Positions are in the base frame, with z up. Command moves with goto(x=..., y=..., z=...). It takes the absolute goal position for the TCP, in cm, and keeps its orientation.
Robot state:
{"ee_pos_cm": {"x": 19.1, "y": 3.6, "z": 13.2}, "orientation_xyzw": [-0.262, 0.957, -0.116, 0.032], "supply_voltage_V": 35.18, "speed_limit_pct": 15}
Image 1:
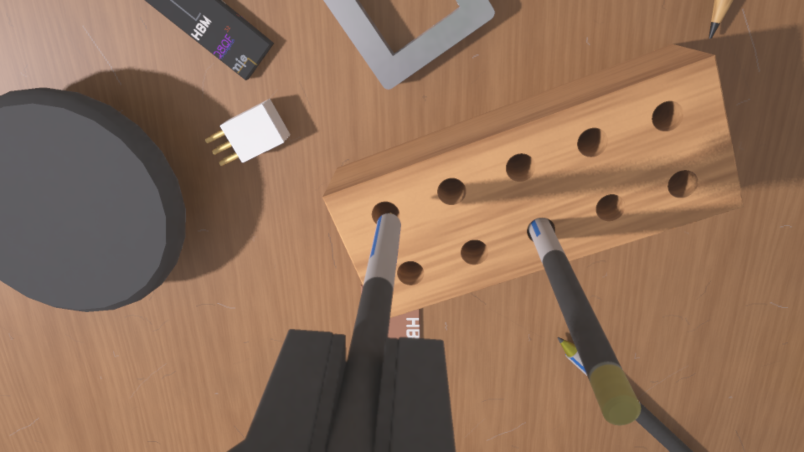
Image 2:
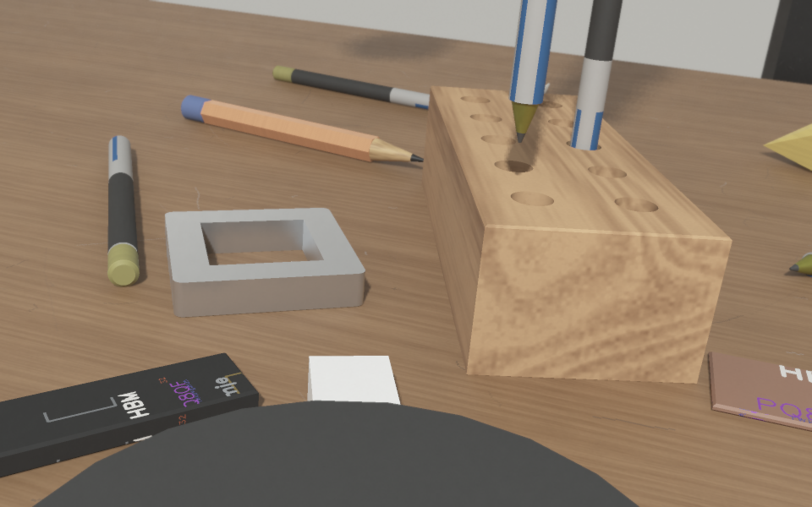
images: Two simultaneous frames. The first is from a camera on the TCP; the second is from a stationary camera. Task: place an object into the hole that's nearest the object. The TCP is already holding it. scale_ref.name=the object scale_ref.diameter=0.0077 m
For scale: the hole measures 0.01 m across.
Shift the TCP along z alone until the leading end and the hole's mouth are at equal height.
goto(x=19.1, y=3.6, z=12.0)
